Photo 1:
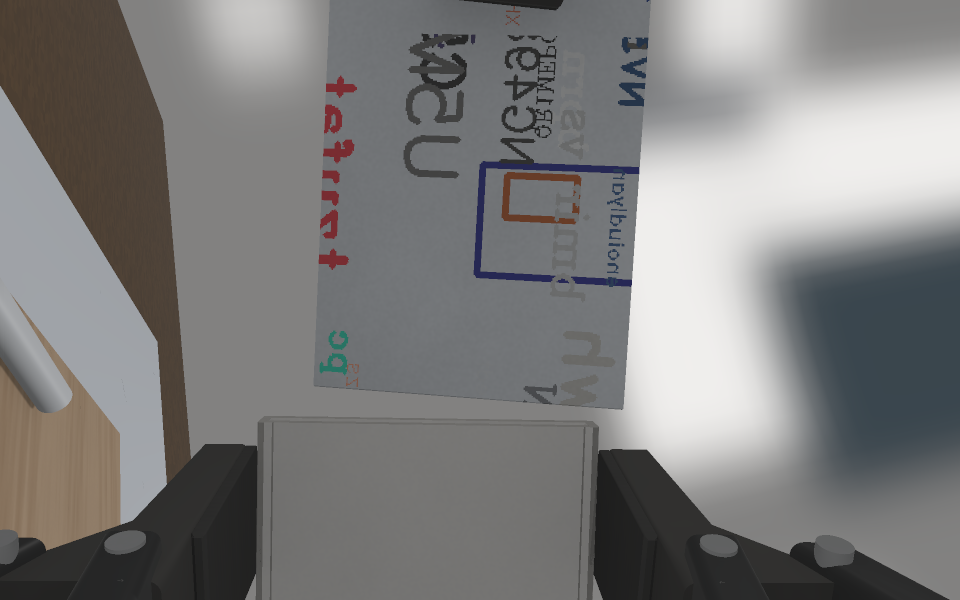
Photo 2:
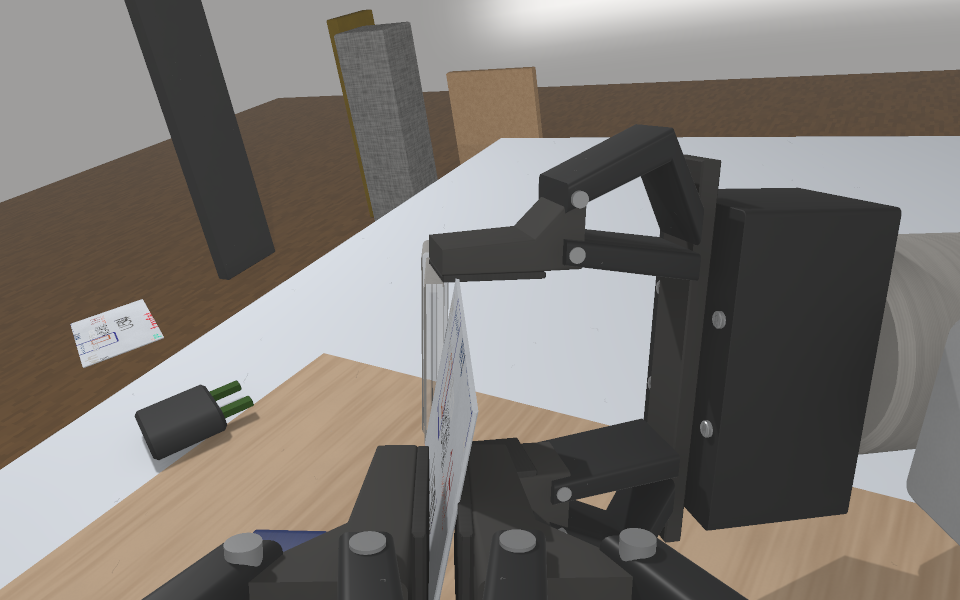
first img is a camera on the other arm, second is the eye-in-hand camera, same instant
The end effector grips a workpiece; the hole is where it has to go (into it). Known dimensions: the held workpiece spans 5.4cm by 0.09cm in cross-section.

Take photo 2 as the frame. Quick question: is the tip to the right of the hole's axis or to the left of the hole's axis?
Right

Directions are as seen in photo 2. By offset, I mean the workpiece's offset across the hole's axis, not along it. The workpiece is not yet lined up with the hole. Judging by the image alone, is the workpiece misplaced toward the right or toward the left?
Toward the right

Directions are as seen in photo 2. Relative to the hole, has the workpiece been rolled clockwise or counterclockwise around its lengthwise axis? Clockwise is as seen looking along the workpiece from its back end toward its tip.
Clockwise

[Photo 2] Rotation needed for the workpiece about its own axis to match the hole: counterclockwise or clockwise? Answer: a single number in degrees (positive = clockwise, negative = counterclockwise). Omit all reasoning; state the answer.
-10.0

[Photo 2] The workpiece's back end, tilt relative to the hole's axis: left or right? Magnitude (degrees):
Right, 0.3°

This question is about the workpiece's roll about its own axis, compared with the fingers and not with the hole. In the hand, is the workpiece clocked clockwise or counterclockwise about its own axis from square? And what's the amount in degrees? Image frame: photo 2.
Clockwise, 10.0°

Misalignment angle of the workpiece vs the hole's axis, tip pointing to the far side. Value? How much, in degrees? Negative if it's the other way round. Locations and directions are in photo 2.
1.6

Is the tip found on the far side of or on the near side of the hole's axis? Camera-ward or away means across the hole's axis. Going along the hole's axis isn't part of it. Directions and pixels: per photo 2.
Near side

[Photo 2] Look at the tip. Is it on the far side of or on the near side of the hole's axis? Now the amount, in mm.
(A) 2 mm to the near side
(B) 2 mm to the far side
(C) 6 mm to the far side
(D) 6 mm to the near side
D

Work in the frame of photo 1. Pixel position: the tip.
(464, 397)

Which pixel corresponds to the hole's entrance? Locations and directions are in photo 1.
(430, 421)

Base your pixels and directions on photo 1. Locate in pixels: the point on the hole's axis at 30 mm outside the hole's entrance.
(434, 249)

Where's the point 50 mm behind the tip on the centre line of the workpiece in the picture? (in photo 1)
(480, 105)

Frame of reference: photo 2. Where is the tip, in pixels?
(438, 377)

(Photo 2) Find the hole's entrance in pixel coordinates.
(434, 390)

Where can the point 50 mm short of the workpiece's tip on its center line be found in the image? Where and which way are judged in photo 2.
(440, 465)

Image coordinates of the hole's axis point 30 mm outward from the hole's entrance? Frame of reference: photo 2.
(433, 441)

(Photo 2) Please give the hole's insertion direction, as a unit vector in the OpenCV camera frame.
[-0.04, -0.28, 0.96]

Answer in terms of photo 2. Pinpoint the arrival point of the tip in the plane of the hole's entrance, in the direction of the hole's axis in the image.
(438, 370)

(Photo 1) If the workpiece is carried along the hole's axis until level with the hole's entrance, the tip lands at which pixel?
(464, 423)

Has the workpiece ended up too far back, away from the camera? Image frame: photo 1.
No

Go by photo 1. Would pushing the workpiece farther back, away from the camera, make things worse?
No
